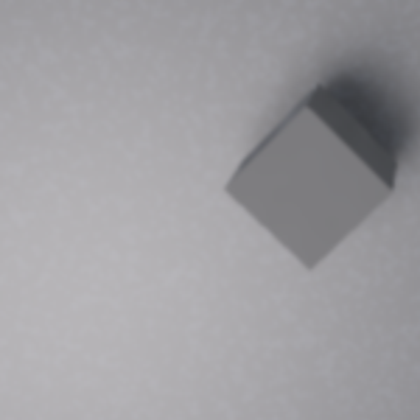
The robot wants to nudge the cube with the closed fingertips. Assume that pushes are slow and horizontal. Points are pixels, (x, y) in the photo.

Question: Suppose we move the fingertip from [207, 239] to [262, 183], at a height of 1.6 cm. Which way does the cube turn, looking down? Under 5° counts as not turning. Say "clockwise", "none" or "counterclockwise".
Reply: clockwise
